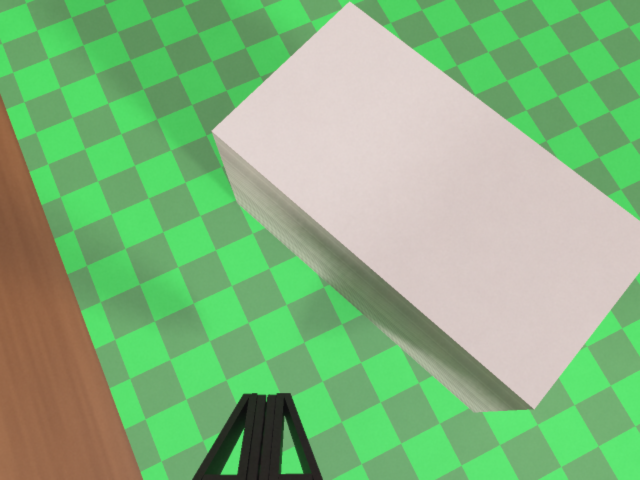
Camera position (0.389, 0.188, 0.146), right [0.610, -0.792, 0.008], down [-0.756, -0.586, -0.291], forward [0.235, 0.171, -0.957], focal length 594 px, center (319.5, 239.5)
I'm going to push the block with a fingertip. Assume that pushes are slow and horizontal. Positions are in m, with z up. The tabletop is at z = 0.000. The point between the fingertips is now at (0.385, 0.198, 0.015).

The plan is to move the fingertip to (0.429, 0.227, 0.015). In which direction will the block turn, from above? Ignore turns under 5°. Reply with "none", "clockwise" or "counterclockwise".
clockwise
